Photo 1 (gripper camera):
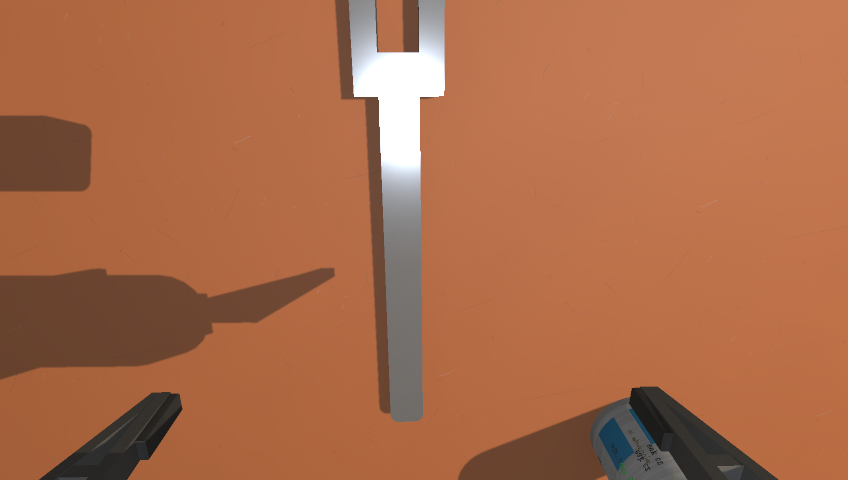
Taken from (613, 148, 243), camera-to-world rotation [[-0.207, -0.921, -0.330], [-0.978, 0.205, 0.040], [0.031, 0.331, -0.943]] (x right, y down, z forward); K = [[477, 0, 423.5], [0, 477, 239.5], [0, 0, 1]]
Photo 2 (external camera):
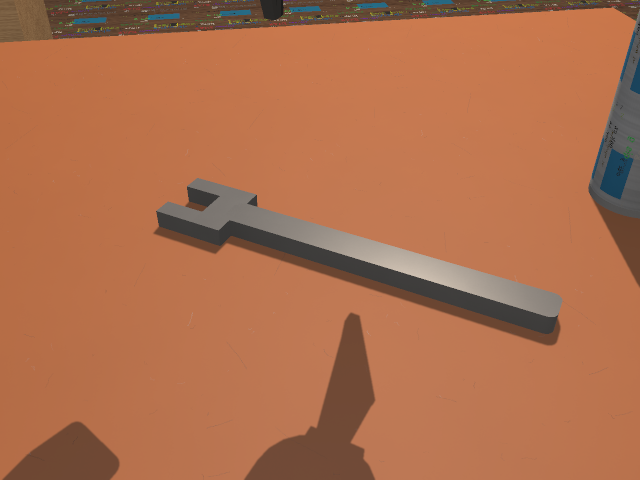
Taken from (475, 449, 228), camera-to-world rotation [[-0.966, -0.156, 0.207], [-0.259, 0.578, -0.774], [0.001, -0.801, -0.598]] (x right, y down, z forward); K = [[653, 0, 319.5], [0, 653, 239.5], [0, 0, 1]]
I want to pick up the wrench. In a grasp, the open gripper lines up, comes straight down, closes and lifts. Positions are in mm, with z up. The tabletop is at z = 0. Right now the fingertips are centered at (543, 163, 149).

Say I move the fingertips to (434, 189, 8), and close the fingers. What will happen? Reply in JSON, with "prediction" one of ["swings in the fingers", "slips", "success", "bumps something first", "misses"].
{"prediction": "swings in the fingers"}

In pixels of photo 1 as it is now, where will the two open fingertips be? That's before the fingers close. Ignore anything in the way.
(317, 404) and (494, 401)

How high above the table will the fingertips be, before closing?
8 mm
